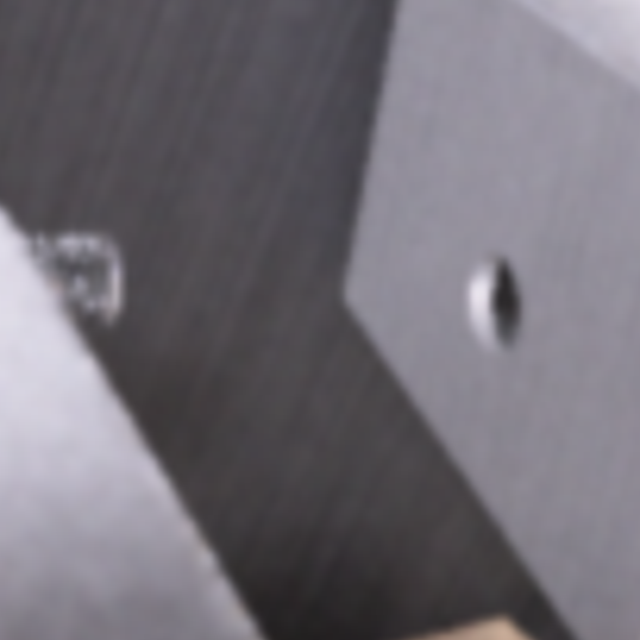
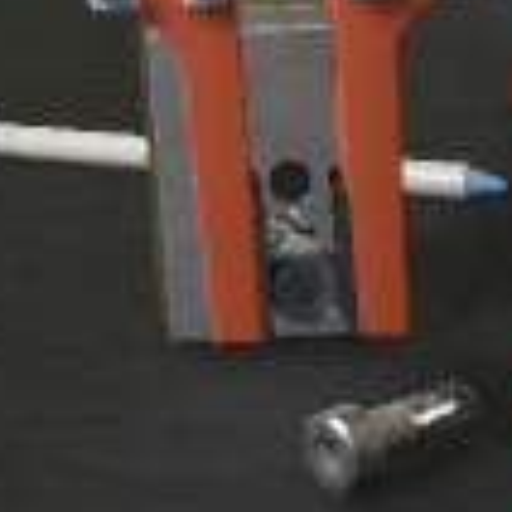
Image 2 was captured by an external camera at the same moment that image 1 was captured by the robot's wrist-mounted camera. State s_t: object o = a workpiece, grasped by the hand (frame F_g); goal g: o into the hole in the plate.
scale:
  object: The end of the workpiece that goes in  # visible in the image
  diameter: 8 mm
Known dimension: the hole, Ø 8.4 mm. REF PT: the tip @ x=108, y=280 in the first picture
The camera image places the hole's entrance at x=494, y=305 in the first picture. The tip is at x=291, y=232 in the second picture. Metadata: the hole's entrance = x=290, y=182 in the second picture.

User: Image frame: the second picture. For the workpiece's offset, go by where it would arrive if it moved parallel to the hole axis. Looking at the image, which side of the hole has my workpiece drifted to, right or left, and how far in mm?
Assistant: Left, 1.7 mm
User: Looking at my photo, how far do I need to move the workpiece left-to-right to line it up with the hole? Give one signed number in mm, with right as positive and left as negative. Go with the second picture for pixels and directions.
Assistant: +1.7 mm
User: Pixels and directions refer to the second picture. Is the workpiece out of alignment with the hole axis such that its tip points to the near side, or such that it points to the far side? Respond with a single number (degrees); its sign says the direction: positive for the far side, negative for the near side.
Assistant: 0
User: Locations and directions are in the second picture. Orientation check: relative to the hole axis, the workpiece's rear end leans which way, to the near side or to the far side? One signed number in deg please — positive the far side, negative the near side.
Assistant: 0
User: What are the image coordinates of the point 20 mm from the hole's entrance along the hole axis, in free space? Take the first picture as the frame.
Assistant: x=245, y=301
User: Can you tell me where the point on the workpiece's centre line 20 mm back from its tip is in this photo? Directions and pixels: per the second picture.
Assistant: x=300, y=266
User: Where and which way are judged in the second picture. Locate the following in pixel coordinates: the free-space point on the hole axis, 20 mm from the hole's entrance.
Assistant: x=296, y=213
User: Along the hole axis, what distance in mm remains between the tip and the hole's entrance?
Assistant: 31.3 mm
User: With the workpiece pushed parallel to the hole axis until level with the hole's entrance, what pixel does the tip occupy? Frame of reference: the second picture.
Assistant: x=281, y=183
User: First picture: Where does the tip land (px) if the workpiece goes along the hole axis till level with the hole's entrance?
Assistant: x=498, y=287
